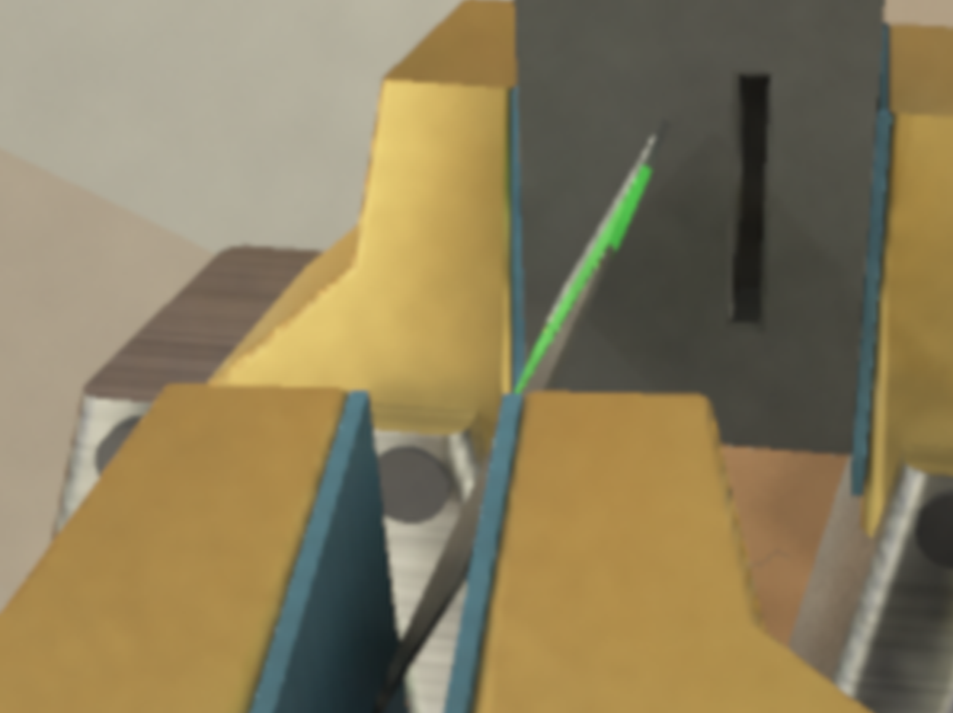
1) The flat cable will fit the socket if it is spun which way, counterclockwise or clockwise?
counterclockwise

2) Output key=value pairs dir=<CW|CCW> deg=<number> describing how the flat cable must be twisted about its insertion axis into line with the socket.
dir=CCW deg=26

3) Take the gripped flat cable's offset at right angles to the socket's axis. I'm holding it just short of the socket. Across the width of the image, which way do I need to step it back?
To the right.

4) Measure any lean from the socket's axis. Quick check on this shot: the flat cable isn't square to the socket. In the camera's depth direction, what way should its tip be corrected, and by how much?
Away from the camera, 9°

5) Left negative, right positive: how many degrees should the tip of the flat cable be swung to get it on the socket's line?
-5°

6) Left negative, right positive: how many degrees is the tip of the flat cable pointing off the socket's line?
5°
